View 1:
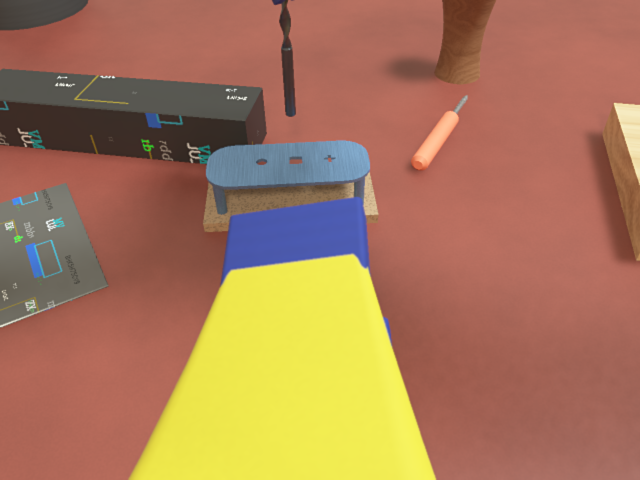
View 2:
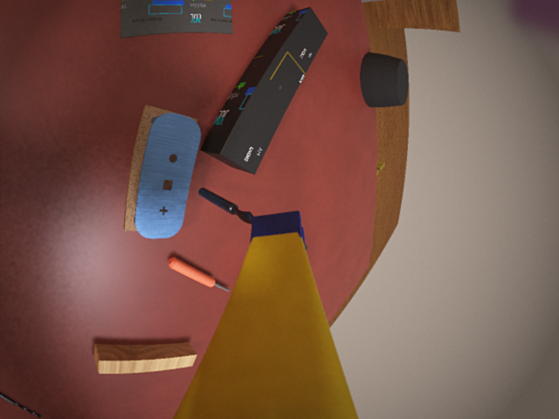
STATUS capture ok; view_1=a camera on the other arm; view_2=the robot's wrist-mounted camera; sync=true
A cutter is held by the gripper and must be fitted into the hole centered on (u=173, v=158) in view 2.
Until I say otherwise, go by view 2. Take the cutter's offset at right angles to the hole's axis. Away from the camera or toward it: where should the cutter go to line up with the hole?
Toward it

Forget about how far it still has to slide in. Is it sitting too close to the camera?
No

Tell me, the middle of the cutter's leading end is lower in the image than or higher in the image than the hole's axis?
lower

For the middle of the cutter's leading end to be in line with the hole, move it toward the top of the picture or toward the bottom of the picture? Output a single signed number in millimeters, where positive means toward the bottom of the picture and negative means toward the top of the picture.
-9.8
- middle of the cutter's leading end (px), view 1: (290, 114)
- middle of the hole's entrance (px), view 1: (261, 161)
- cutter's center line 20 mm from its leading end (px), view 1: (288, 75)
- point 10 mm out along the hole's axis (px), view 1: (259, 143)
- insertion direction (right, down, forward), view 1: [0.02, 0.73, 0.68]
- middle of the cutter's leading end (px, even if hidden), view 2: (201, 191)
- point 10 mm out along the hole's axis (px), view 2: (179, 160)
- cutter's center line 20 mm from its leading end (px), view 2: (219, 201)
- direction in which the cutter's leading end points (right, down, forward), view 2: [-0.71, -0.31, 0.63]
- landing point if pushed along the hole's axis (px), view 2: (191, 185)
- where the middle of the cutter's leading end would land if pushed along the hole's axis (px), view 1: (292, 141)
